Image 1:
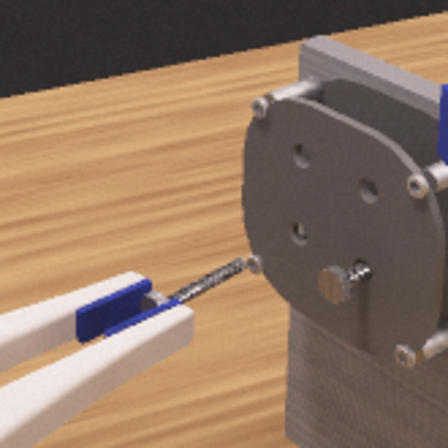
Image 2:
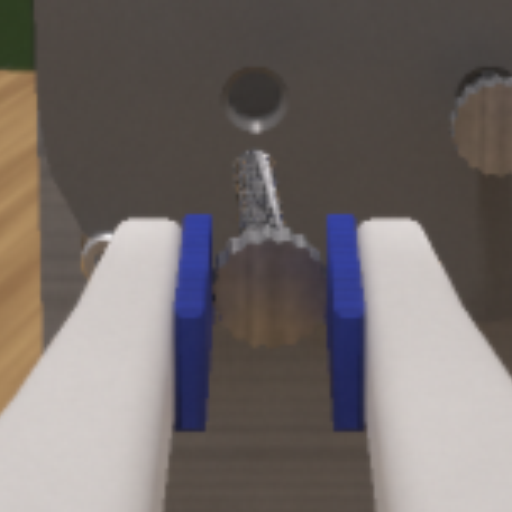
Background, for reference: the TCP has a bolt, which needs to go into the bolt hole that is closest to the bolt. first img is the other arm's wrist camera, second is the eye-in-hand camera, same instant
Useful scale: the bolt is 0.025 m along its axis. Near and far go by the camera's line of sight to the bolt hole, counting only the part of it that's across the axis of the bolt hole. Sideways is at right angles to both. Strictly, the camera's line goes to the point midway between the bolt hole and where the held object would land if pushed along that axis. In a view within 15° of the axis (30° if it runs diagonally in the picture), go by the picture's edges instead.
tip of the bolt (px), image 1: [242, 263]
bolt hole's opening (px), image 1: [297, 233]
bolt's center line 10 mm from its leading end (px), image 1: [206, 282]
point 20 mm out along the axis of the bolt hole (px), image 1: [226, 266]
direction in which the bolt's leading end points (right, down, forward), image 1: [0.77, -0.27, 0.57]
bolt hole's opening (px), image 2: [255, 99]
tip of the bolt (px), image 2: [253, 168]
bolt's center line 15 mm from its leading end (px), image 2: [263, 239]
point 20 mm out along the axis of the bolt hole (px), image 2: [253, 170]
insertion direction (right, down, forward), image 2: [0.00, -0.22, 0.98]
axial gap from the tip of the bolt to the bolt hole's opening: 15.6 mm
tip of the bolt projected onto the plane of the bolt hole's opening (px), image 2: [255, 112]
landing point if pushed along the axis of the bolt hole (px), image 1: [297, 238]

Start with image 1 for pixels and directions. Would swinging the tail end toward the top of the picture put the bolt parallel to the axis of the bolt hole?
yes

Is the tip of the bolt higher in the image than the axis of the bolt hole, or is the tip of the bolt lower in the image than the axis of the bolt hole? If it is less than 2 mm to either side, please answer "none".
none

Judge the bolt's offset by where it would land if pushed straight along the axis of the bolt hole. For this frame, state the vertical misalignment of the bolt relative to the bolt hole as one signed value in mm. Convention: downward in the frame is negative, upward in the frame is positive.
-0.8 mm

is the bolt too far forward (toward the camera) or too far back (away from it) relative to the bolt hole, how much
too far back, 0.7 mm

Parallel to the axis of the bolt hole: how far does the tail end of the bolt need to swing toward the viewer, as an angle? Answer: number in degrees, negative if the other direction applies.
-1

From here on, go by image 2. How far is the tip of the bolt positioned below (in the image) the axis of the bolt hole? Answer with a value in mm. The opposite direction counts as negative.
+1.1

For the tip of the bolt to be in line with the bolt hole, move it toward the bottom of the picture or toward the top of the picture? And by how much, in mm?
1.1 mm up
